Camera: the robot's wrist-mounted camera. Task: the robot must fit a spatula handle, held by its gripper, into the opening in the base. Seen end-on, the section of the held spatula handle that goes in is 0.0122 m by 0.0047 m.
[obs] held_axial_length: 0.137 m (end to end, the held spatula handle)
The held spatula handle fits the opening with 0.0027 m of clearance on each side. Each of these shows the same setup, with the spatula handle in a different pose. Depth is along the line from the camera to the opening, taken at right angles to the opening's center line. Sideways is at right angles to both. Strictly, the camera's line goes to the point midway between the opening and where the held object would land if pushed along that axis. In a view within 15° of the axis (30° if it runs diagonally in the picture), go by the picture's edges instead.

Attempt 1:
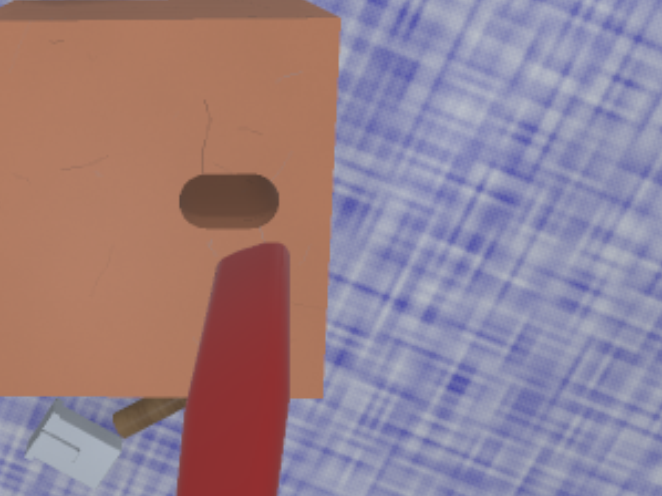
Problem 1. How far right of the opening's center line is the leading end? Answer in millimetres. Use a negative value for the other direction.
1.9
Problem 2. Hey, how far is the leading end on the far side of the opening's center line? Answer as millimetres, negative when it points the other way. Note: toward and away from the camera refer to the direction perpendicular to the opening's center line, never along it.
6.1

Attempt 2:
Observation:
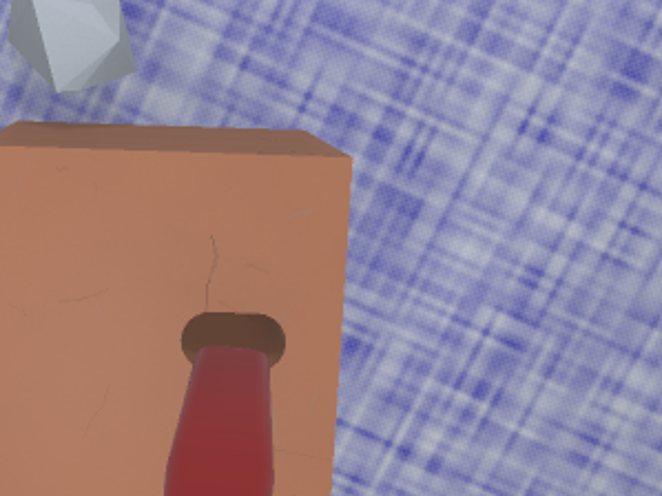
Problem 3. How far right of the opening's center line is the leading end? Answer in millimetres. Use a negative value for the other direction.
-0.7
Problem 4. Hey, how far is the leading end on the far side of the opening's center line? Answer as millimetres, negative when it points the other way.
2.1

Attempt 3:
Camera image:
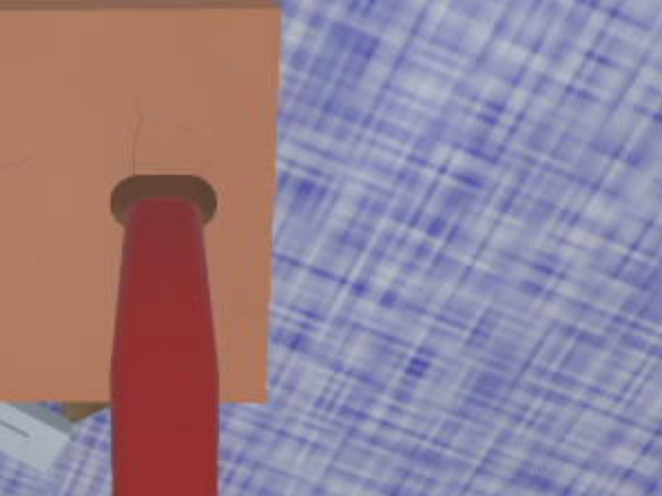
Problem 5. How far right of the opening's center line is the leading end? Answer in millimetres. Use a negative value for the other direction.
0.0
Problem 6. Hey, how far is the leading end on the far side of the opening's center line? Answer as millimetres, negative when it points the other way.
0.0

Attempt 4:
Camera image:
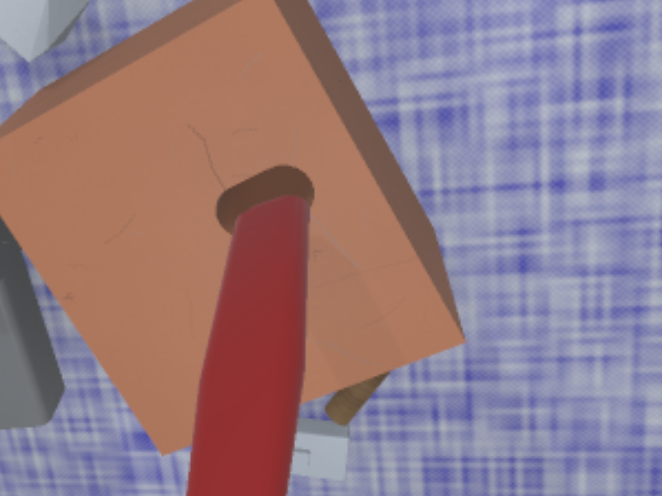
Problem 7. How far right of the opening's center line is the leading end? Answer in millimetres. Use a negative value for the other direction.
1.6
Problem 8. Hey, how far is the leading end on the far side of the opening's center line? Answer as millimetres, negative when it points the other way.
-2.5

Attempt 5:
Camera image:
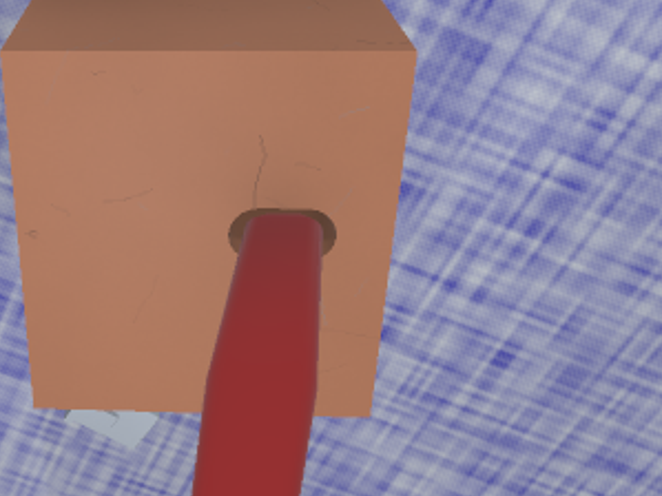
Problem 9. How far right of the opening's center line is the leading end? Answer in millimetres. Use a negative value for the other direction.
0.8
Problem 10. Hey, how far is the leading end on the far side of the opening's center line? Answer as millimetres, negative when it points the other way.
-3.2

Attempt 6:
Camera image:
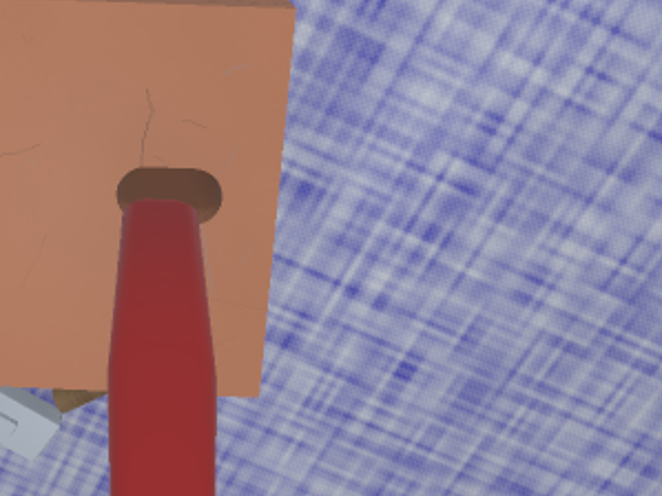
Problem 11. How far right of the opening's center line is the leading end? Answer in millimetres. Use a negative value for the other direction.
-1.5
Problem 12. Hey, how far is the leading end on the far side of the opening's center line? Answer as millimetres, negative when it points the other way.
0.8

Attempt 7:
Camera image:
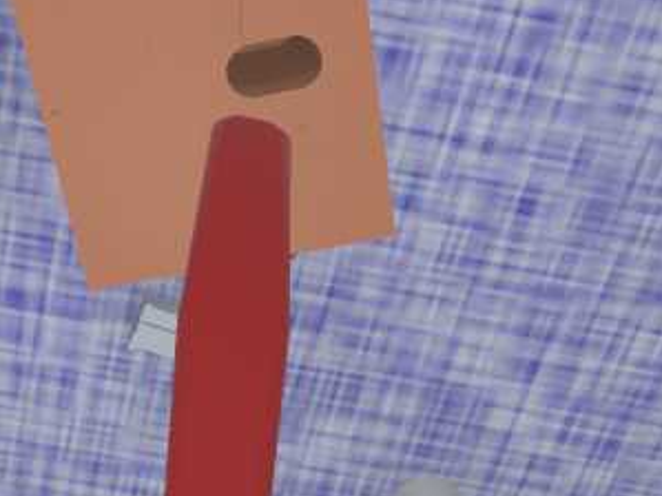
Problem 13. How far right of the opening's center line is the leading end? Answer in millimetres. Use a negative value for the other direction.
-7.1
